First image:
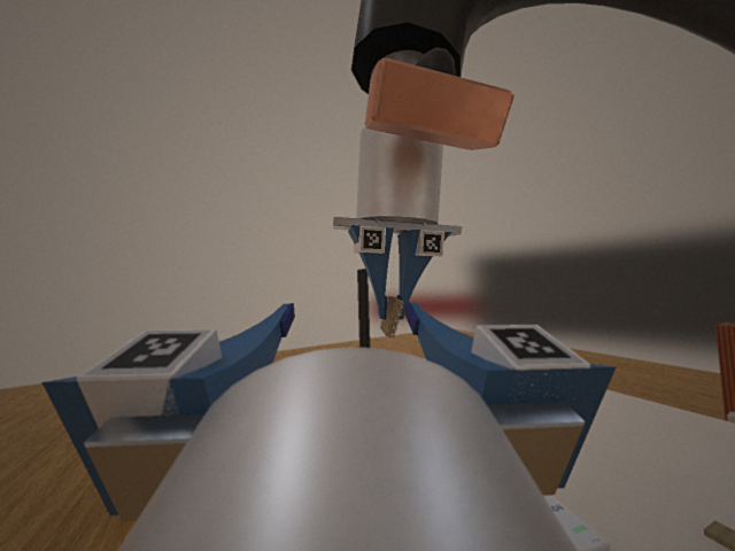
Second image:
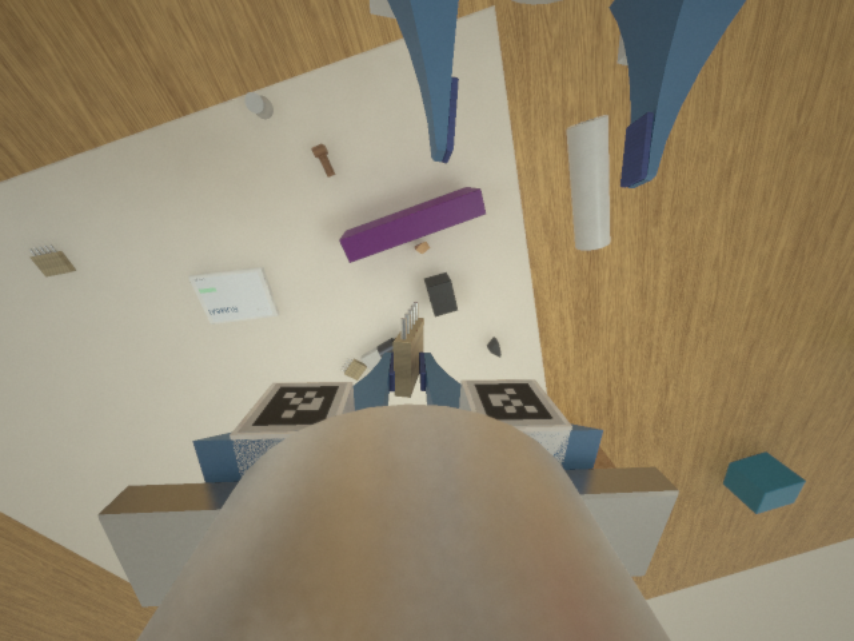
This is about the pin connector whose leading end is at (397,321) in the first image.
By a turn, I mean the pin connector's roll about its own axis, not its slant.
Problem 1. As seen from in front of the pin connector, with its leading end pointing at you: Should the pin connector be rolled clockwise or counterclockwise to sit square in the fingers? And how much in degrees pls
Counterclockwise, 13 degrees
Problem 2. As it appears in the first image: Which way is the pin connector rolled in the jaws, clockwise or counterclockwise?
Clockwise
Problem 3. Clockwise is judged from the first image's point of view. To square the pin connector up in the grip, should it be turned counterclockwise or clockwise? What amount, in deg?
Counterclockwise, 13 degrees
